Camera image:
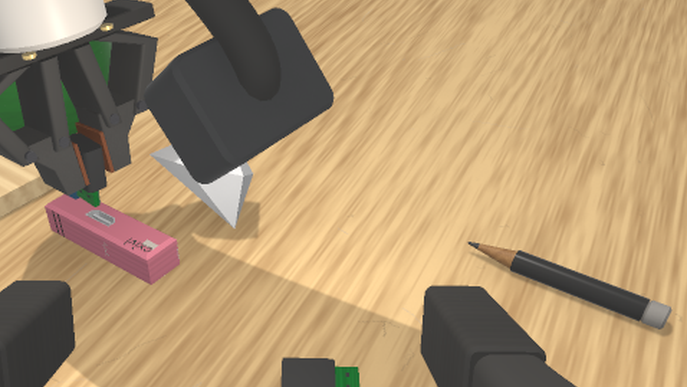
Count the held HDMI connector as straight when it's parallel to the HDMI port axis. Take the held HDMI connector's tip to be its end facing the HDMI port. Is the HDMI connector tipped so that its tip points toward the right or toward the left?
Its tip points toward the left.
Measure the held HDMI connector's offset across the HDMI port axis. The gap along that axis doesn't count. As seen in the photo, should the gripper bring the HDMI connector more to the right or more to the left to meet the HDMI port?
It should bring it more to the right.
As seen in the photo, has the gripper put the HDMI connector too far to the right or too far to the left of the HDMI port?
It has put it too far to the left.
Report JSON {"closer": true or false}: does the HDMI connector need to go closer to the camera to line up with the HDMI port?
{"closer": true}
